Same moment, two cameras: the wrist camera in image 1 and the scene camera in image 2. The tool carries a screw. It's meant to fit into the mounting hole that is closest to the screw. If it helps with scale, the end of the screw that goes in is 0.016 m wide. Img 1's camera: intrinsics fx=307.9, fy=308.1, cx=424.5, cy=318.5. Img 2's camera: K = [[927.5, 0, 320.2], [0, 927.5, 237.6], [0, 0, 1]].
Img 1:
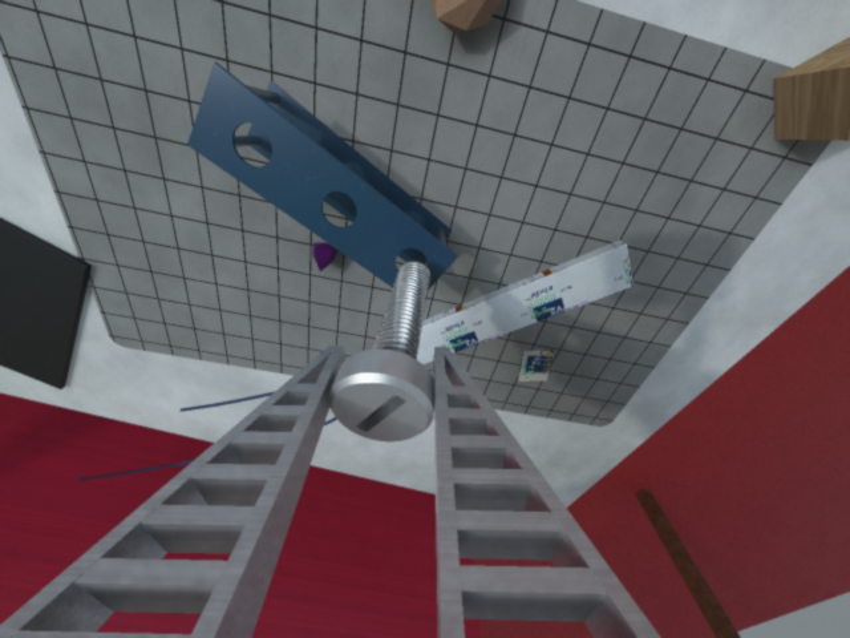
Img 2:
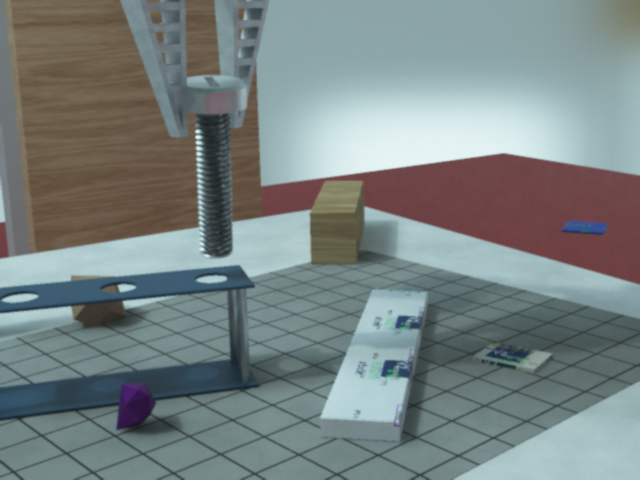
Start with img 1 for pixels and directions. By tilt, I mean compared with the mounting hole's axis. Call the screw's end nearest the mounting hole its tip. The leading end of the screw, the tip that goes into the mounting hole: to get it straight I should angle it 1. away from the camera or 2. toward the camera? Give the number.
1
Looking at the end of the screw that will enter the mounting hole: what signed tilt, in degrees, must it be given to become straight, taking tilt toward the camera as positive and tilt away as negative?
-7°
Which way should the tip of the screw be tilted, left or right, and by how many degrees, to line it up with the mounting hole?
Left, 4 degrees
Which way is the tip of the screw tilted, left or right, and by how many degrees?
Right, 4 degrees
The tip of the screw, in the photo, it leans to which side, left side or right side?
right
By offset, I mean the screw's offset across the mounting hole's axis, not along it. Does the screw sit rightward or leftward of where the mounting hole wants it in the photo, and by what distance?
Rightward, 2.3 mm
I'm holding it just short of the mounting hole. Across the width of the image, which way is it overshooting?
To the right.
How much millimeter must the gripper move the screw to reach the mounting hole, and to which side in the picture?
2.3 mm to the left
